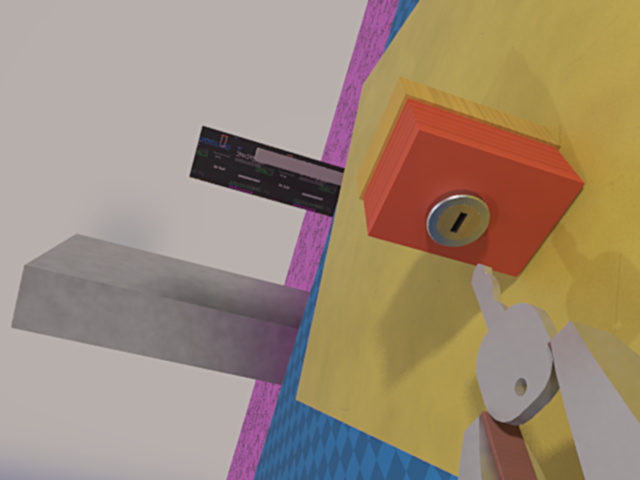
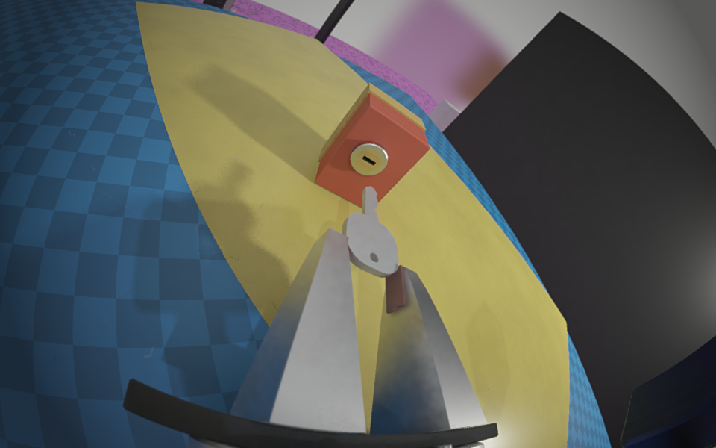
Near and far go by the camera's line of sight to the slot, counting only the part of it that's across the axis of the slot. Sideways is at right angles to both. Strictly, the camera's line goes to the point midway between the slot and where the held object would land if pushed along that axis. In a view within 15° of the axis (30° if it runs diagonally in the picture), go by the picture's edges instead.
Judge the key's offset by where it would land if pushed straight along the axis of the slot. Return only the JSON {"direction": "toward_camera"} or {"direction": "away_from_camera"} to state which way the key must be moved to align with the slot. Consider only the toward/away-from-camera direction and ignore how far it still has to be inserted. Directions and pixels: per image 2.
{"direction": "toward_camera"}
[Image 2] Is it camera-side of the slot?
No.
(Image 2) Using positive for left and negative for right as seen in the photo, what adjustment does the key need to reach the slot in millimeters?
+0.9 mm
